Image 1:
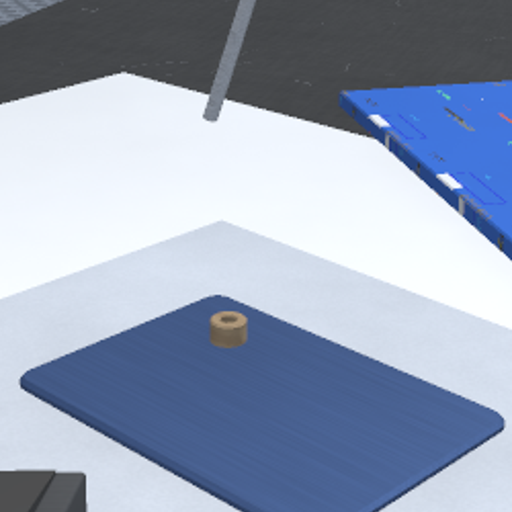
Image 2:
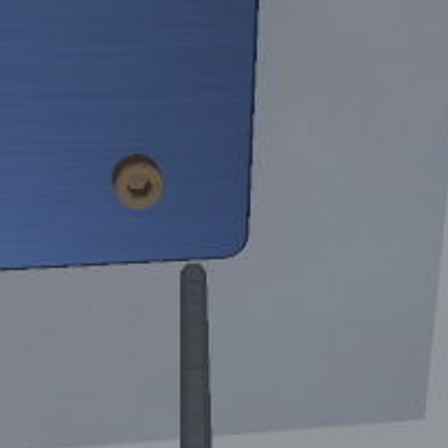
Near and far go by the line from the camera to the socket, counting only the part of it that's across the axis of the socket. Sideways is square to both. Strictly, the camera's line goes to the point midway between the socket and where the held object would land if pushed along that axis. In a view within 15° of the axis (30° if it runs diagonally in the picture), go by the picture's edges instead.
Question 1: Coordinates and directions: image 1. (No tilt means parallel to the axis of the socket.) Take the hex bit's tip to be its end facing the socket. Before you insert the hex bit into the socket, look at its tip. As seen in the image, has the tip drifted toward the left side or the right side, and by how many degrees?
The left side, 17.1 degrees

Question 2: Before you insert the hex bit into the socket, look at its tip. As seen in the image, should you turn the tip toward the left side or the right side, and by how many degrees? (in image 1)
The right side, 17.1 degrees

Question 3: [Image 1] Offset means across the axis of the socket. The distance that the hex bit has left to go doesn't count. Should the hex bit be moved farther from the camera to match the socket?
Yes

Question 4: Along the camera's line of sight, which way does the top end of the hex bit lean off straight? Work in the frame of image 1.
Away from the camera

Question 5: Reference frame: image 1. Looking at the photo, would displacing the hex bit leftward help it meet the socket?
No

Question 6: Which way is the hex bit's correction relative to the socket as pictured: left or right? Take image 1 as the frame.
Right
